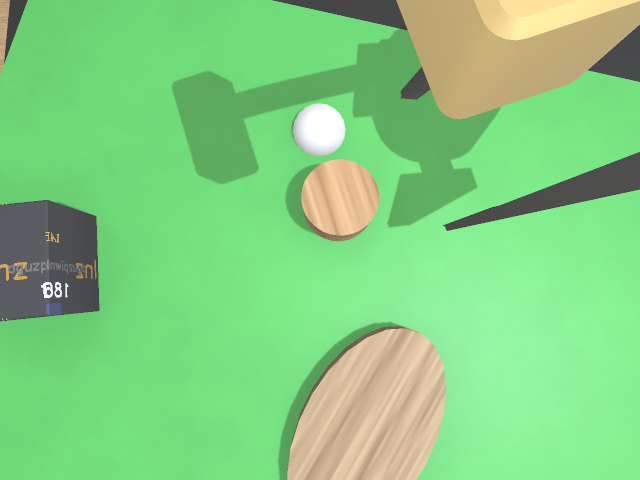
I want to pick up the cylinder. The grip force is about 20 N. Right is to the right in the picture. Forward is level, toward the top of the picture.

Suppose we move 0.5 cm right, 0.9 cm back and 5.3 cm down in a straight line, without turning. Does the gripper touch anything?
Yes
